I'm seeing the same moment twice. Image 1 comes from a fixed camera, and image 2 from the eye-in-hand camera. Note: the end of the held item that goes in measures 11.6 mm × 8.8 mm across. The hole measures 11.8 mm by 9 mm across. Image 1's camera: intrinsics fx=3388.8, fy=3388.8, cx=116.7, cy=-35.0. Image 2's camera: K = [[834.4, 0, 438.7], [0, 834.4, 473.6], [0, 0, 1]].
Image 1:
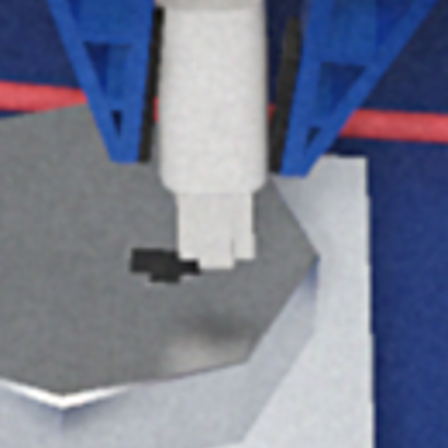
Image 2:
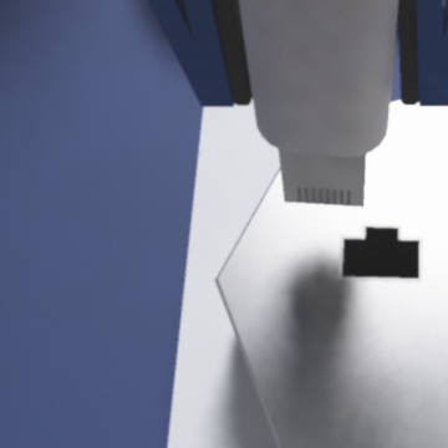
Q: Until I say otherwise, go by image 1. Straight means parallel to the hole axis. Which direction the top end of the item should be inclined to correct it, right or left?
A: It should be inclined to the right.
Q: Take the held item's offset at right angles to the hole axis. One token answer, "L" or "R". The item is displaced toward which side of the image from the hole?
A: R
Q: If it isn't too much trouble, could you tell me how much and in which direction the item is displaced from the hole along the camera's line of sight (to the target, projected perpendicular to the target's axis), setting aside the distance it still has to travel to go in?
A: 6.3 mm toward the camera
